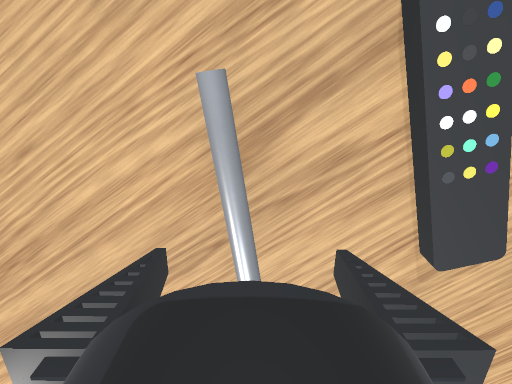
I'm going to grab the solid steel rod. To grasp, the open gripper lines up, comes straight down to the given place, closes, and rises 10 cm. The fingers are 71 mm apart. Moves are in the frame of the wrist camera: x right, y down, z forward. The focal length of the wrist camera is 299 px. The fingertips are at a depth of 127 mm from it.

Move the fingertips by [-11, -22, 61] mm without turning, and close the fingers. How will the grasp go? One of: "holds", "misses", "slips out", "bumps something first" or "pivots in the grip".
holds

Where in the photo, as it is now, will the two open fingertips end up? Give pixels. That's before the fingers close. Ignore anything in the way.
[178, 202] and [291, 203]

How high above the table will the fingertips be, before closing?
7 mm
